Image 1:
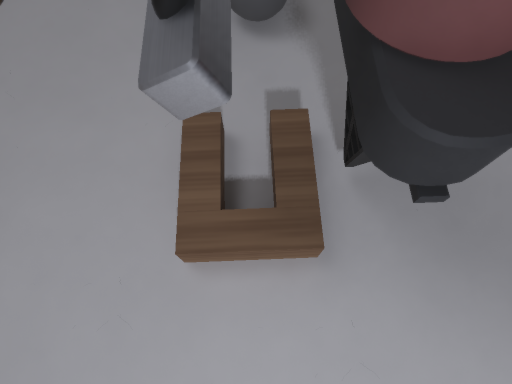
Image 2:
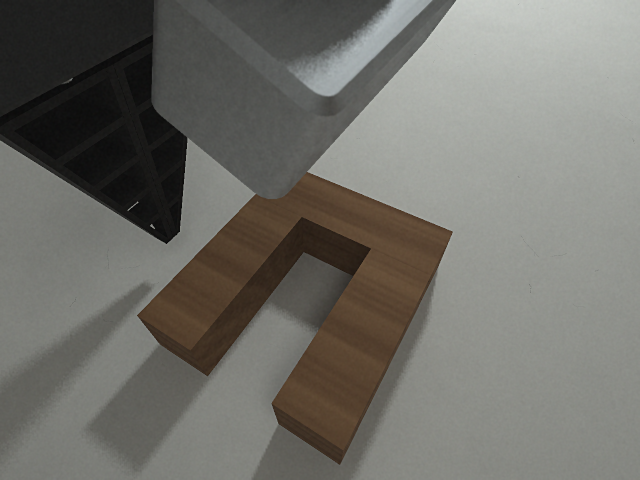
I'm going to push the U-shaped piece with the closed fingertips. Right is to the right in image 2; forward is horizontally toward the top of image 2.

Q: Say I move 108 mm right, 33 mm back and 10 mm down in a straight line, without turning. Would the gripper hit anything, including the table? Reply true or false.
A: true
